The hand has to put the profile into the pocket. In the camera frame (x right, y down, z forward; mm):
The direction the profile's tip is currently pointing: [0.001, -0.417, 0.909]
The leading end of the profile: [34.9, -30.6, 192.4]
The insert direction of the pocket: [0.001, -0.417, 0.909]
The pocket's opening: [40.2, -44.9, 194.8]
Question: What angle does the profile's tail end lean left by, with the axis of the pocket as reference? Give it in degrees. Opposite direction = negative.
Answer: 0
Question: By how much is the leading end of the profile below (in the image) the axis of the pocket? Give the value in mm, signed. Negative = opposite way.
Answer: 12
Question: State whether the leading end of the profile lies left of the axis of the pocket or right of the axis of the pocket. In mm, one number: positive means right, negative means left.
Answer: -5
